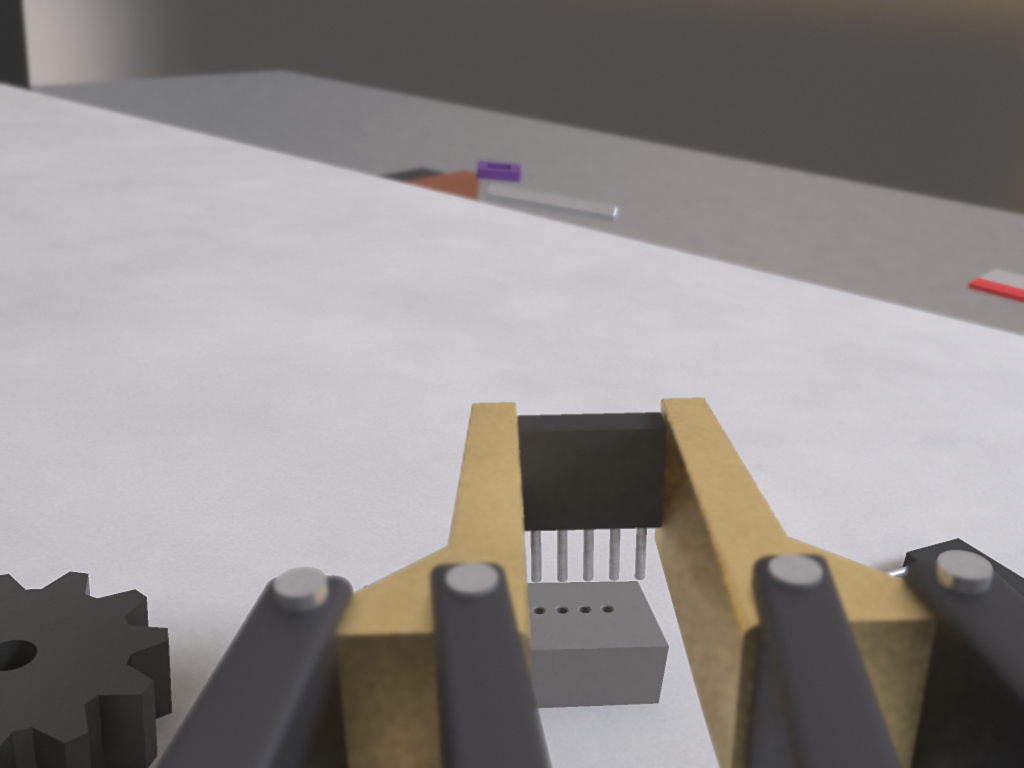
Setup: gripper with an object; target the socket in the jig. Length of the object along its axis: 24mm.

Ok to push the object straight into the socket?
Not yet. Tilt the object's back end 6° to the right, pivoting on its tip. Twist it 8° anticlockwise, as seen from its back end. Move the object 3.1 mm to the left and 10.4 mm away from the viewer. Then push it straight in.
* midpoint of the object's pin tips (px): [588, 578]
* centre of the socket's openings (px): [561, 609]
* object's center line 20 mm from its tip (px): [590, 446]
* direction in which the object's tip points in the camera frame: [0.02, 0.92, 0.40]
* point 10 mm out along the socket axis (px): [569, 552]
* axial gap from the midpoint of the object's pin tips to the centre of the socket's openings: 12.8 mm
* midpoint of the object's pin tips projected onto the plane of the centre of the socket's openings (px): [577, 655]
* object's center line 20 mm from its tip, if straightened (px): [606, 446]
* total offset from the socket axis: 10.8 mm
